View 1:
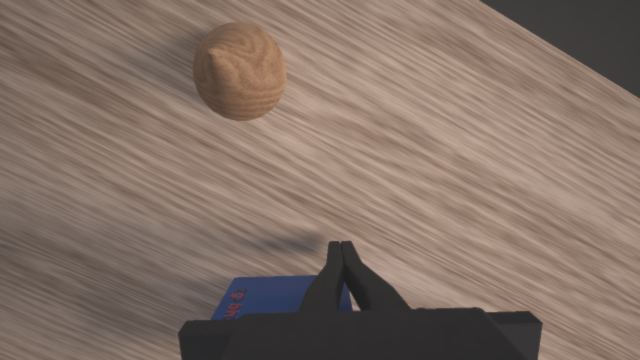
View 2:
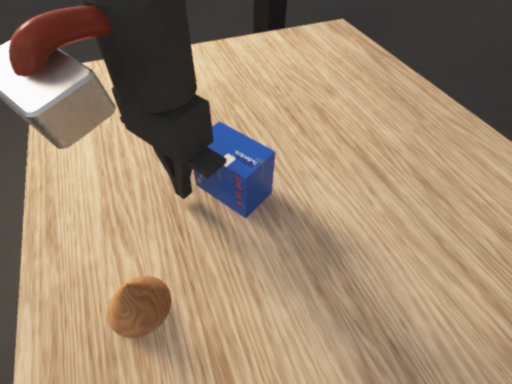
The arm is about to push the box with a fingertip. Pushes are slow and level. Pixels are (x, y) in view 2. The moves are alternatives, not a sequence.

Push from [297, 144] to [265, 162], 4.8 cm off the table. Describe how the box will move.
It slides, and turns clockwise by about 15° (seen from above).

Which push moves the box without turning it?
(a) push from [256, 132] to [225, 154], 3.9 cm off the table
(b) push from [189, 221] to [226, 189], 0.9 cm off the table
(b)

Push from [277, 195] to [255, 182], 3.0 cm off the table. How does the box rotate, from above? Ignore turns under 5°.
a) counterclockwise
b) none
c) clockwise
b

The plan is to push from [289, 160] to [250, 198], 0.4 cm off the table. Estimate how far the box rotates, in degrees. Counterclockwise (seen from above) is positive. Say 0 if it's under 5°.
-28

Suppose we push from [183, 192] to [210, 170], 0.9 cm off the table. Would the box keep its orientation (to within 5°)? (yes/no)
no

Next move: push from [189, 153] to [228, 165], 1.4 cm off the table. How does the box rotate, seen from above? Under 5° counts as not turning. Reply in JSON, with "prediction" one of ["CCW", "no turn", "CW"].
{"prediction": "CW"}
